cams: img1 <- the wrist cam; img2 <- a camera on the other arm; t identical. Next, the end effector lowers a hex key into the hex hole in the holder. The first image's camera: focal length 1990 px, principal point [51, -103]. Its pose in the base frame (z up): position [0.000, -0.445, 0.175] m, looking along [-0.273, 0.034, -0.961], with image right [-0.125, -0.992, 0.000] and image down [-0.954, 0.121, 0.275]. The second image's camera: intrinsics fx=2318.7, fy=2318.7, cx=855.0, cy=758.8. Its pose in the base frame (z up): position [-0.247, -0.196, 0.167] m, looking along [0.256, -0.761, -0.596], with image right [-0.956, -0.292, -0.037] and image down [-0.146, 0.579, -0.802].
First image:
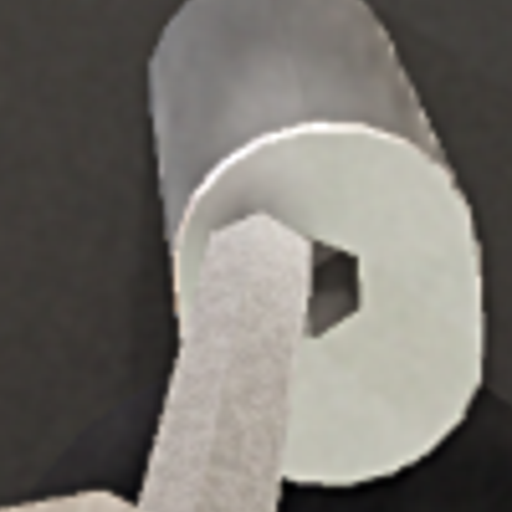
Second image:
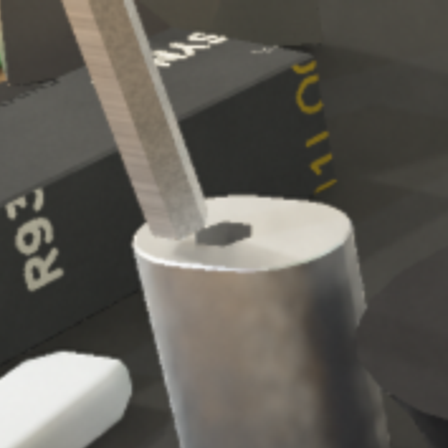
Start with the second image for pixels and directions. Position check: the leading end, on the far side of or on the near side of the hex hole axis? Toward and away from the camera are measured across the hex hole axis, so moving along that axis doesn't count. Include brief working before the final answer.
The second image: leading end at [181, 225], hex hole at [223, 233]
The first image: leading end at [260, 261], hex hole at [309, 287]
Let g be the gap along the axis, d the offset away from the second image's camera, and s the offset to the right in the second image
s ≈ -5.3 mm
In the second image it looks 1.9 mm out along the axis: 0.92 g + 0.38 d = 1.9
In the first image it looks -3.0 mm across the axis (right is positive): 0.9 d + 0.44 s = -3.0
Solving: g = 2.4 mm, d = -0.7 mm
Answer: near side
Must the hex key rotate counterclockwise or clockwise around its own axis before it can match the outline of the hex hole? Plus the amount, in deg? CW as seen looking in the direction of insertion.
7° counterclockwise
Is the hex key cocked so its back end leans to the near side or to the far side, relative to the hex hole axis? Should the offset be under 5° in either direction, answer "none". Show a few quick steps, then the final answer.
If it were straight, the hex key would be seen about 68° from end-on
It's seen about 59° from end-on
Its back end leans 68 - 59 = 9° to the near side, so its leading end points to the far side
Answer: near side
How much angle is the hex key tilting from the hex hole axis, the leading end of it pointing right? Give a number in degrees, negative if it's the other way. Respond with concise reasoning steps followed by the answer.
Leading end at [181, 225]
30 mm back along its center line: [106, 25]
If it were straight, that would be at [132, 5]
The difference has a component of 28.5 px left
At about 8.09 px/mm, that's 28.5 / 8.09 = 3.5 mm
Its back end leans asin(3.5 / 30) = 7° that way, so its leading end points right
Answer: 7
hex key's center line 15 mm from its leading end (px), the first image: [239, 363]
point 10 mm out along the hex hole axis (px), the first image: [327, 352]
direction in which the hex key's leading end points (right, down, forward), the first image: [0.19, -0.28, 0.94]
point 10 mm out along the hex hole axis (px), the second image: [208, 164]
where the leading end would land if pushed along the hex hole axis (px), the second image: [185, 242]
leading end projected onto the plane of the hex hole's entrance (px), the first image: [257, 246]
